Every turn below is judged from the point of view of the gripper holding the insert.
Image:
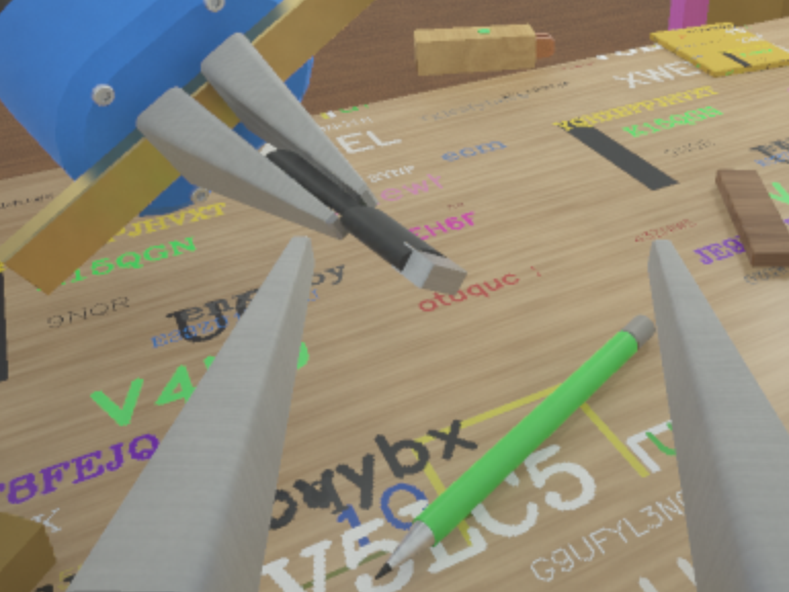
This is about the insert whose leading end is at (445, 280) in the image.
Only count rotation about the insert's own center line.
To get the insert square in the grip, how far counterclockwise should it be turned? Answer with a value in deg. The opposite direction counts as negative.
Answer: +25
